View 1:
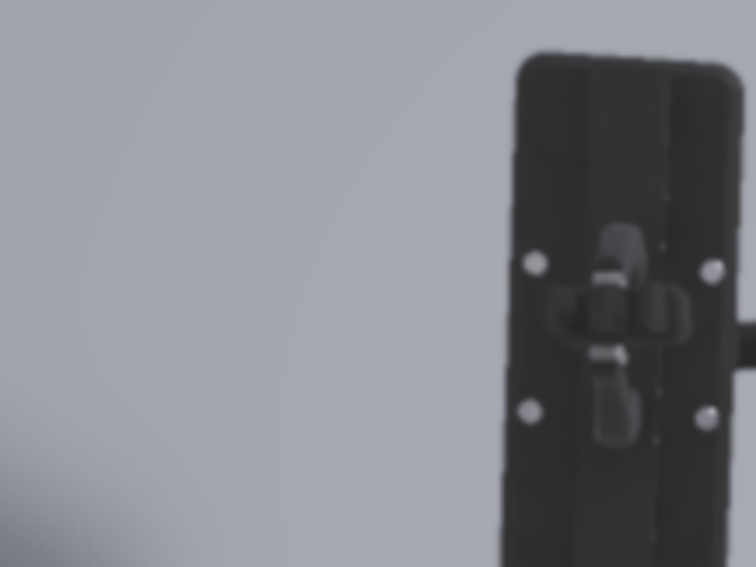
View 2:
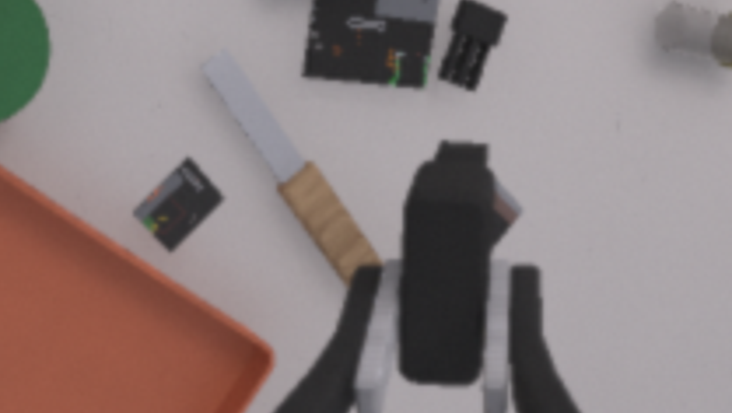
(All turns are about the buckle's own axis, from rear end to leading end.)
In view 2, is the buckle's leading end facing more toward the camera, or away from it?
away
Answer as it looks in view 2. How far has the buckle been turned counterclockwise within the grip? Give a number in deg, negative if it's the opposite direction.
-4
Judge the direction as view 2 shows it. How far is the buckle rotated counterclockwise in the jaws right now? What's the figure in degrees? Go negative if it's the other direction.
-4
